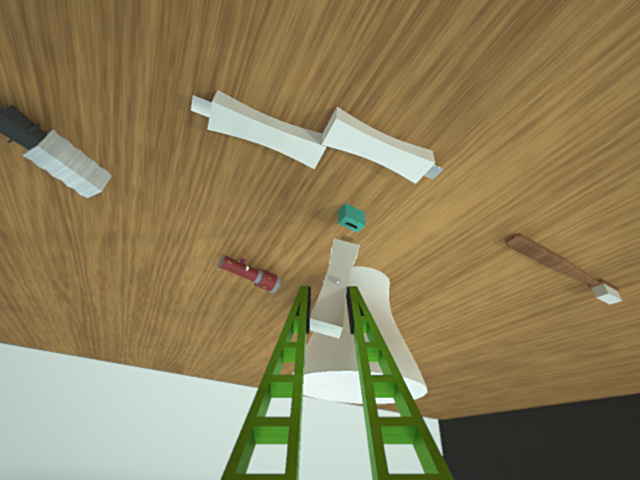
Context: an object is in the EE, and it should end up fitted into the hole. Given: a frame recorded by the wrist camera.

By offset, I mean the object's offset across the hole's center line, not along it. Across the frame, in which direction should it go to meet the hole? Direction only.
right

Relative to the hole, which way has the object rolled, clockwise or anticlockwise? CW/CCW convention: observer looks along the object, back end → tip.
anticlockwise

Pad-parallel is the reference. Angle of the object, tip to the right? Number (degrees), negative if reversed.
13

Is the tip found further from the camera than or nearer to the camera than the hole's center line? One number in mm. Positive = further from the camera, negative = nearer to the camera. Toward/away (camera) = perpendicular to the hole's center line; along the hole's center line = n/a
-1.1

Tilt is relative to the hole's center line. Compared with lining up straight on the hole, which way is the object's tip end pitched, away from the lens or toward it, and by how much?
Away from the lens, 11°

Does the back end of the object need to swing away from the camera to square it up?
Yes

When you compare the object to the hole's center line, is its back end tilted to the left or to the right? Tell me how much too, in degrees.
9° left

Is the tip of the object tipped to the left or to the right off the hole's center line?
right
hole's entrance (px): (351, 225)
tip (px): (347, 237)
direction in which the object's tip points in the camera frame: [0.23, -0.65, 0.72]
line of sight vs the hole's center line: 50°
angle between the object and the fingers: 21°
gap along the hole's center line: 11.2 mm
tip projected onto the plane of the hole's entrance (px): (348, 224)
